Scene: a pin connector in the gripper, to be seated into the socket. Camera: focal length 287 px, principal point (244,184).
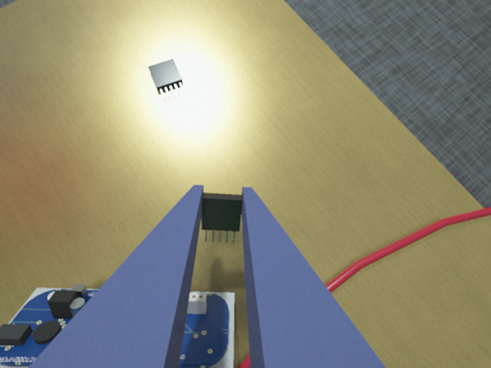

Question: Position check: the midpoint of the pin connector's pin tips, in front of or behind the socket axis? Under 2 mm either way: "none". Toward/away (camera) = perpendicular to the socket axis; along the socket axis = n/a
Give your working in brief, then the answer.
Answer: Tip at (219,241), socket at (187,296)
Gap along the axis ≈ 20.0 mm
Pushed straight in, it lands at (218,281)
Its miss has a component of 12.9 px away from the viewer
Scale that way ≈ 1.97 px/mm
Offset = 12.9 / 1.97 = 6.5 mm
Answer: Behind

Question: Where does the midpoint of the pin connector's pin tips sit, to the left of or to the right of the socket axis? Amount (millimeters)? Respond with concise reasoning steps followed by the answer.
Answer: Tip at (219,241), socket at (187,296)
Gap along the axis ≈ 20.0 mm
Pushed straight in, it lands at (218,281)
Its miss has a component of 31.8 px to the right
Scale that way ≈ 2.59 px/mm
Offset = 31.8 / 2.59 = 12.3 mm
Answer: Right, 12.3 mm

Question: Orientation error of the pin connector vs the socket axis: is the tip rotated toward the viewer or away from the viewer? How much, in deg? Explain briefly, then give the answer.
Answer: Tip at (219,241)
10 mm back along its center line: (221,219)
If it were straight, that would be at (220,219)
The difference has a component of 0.4 px toward the viewer
At about 1.57 px/mm, that's 0.4 / 1.57 = 0.3 mm
Its back end leans asin(0.3 / 10) = 2° that way, so its tip points away from the viewer
Answer: Away, 2 degrees

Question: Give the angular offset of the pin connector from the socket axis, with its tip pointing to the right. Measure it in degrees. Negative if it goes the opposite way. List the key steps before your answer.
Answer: Tip at (219,241)
10 mm back along its center line: (221,219)
If it were straight, that would be at (220,219)
The difference has a component of 0.9 px to the right
At about 2.81 px/mm, that's 0.9 / 2.81 = 0.3 mm
Its back end leans asin(0.3 / 10) = 2° that way, so its tip points to the left
Answer: -2

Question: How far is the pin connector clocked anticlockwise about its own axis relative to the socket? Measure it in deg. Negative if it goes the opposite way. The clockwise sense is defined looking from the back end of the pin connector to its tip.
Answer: 1

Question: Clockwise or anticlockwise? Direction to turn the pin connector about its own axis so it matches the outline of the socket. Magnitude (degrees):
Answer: Clockwise, 1 degree

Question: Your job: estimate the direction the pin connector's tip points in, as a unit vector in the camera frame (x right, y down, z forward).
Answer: [-0.09, 0.88, 0.46]

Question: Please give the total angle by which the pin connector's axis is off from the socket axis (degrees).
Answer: 2 degrees
